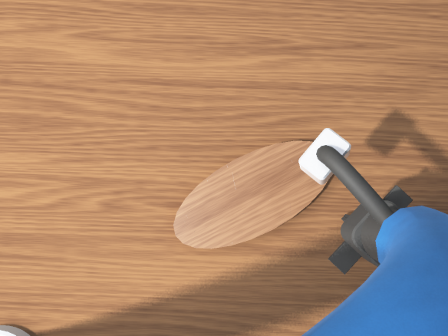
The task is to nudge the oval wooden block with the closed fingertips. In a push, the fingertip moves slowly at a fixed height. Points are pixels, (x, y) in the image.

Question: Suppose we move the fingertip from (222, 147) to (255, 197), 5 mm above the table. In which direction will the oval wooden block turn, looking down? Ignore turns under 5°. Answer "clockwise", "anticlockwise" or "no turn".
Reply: no turn
